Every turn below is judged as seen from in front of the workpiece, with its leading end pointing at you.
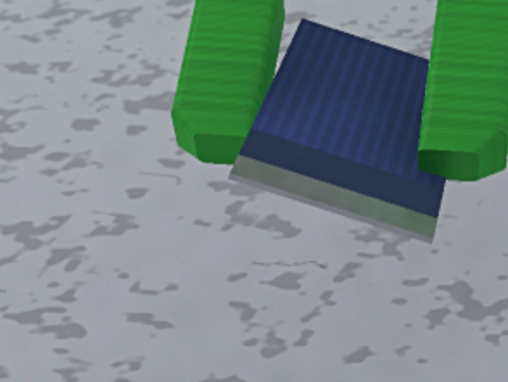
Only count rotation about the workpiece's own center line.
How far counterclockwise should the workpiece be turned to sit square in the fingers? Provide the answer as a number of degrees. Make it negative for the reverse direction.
15
